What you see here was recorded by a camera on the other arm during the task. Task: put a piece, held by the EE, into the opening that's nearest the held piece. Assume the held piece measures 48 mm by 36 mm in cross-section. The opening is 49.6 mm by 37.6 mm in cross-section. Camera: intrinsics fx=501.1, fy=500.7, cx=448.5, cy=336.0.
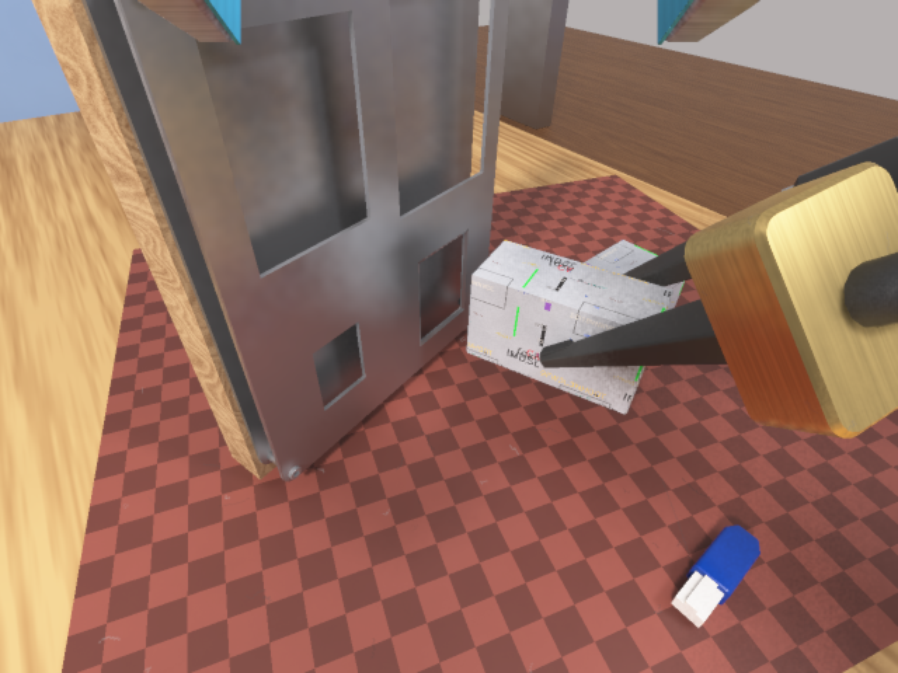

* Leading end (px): (484, 296)
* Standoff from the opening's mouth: 24.4 mm
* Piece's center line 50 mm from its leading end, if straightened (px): (574, 336)
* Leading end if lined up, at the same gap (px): (481, 305)
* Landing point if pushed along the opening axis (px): (446, 279)
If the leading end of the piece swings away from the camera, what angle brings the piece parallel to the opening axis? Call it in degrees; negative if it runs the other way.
6.0
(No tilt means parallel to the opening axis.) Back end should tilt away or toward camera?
toward
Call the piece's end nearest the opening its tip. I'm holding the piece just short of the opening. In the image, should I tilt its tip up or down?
Up
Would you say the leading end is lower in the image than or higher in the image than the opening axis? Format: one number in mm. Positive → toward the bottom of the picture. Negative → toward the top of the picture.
-4.8
